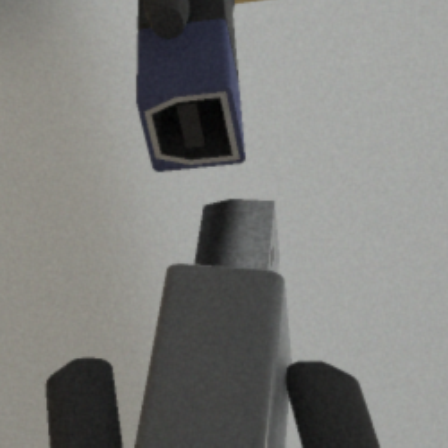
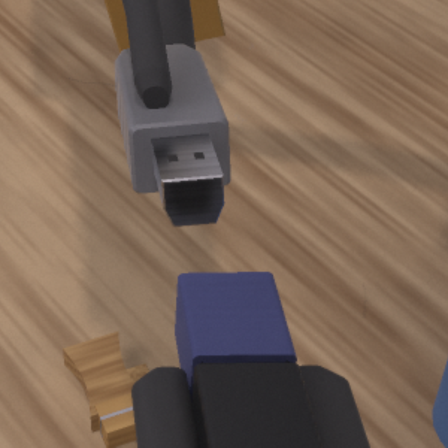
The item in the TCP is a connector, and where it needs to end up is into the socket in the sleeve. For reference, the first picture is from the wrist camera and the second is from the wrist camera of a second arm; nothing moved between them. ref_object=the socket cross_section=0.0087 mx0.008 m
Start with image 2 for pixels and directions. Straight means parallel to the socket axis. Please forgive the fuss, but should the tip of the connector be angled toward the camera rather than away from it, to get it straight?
No
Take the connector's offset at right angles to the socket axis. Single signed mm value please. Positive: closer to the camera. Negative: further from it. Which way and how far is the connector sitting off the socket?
5
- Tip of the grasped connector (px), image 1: [241, 225]
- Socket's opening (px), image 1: [191, 130]
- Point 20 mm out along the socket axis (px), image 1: [195, 258]
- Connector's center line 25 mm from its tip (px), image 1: [216, 423]
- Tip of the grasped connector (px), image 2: [193, 202]
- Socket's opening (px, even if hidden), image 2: [223, 305]
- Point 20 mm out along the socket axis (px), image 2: [199, 200]
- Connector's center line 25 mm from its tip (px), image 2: [168, 116]
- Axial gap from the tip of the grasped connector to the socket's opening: 14 mm
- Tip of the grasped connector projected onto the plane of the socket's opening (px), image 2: [209, 277]
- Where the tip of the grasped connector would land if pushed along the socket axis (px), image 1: [234, 138]
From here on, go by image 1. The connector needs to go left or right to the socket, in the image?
Left
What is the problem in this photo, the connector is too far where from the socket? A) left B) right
B
